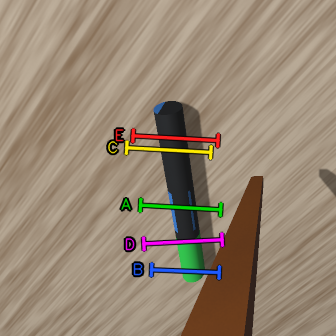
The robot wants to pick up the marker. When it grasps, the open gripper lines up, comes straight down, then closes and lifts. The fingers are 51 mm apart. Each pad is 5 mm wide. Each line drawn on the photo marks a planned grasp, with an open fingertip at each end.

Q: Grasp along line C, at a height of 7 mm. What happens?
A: It's held firmly, and lifts cleanly.
